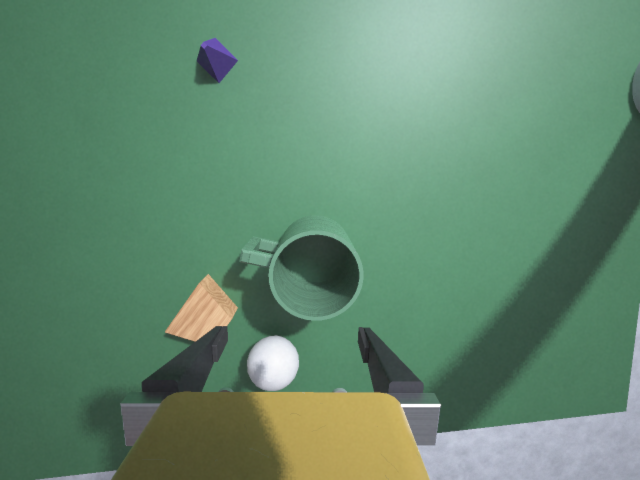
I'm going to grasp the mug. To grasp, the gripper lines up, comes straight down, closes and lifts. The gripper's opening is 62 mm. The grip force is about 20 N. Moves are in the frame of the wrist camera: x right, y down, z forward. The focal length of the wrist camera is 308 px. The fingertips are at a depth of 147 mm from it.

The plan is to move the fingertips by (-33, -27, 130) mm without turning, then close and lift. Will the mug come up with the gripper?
Yes.

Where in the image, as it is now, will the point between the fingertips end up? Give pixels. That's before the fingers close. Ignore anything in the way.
(269, 259)
